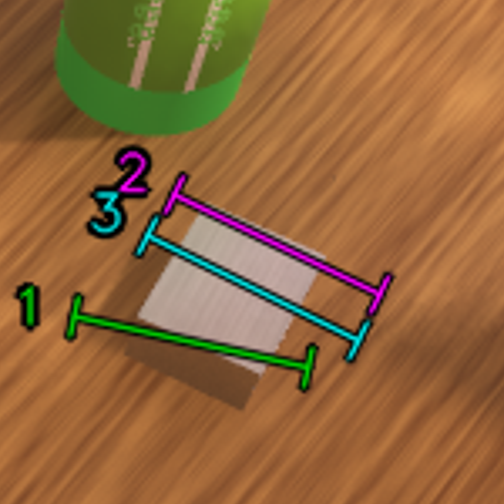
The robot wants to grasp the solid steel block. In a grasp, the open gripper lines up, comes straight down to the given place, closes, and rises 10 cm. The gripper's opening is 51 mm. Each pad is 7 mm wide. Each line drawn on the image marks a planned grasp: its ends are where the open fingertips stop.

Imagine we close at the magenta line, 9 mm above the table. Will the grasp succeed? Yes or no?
No
